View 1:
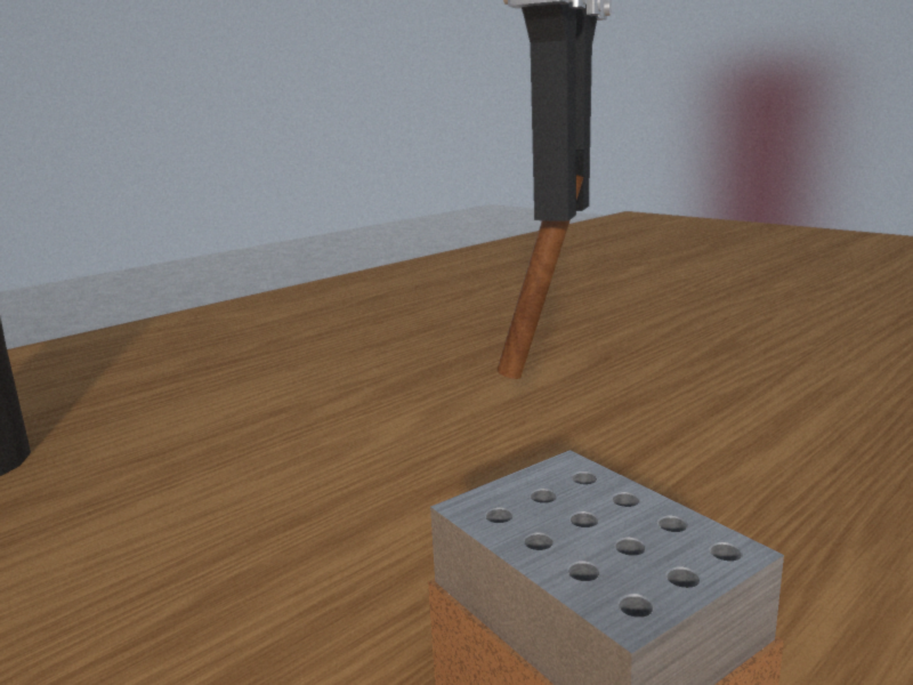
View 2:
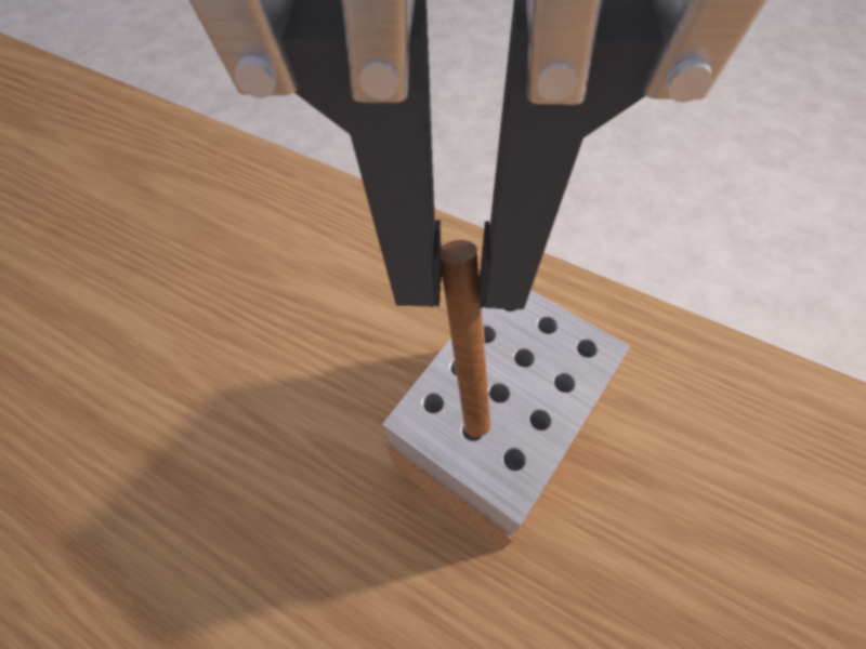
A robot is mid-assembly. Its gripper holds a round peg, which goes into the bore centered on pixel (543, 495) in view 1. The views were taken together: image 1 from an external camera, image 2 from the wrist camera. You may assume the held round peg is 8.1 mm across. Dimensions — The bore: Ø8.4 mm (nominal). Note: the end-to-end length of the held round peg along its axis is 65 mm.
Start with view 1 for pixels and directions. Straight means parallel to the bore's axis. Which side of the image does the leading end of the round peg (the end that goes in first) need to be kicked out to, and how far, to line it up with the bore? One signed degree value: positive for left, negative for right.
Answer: -17°
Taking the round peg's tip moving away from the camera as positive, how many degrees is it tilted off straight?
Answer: -2°
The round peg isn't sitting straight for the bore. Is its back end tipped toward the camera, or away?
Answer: Away
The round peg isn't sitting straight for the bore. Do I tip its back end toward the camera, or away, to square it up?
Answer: Toward
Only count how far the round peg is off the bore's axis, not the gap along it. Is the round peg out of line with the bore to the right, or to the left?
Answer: left
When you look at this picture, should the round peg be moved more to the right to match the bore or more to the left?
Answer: right
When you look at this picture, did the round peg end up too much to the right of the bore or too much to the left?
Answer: left
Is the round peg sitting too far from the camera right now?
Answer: Yes
